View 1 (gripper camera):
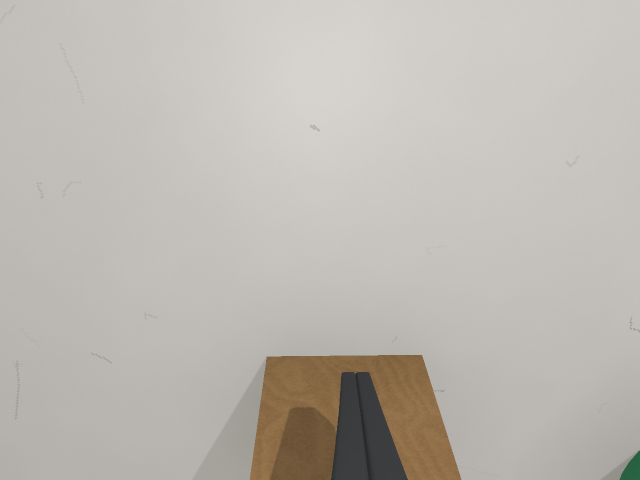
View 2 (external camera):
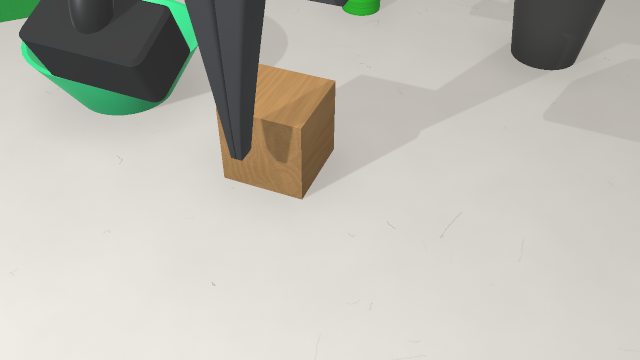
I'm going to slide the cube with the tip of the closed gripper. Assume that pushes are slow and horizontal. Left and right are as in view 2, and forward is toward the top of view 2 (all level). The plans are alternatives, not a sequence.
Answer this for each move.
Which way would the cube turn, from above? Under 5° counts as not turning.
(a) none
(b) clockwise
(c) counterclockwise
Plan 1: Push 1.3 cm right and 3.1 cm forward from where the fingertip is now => a
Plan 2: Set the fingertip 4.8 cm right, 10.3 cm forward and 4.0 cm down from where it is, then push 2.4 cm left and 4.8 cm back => a
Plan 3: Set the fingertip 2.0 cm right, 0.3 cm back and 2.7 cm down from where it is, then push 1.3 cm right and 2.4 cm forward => c
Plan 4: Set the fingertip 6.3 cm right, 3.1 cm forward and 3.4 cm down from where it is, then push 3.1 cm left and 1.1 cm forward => a
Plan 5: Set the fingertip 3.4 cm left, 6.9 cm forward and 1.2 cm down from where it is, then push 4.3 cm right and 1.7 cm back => a
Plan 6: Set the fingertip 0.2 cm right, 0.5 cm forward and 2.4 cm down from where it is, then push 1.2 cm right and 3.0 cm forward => a
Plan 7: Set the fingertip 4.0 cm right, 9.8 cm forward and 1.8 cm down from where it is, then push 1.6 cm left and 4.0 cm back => a
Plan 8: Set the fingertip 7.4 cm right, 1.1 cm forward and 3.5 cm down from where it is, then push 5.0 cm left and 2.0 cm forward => b
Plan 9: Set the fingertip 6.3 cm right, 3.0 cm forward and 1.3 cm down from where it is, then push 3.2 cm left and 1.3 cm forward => a
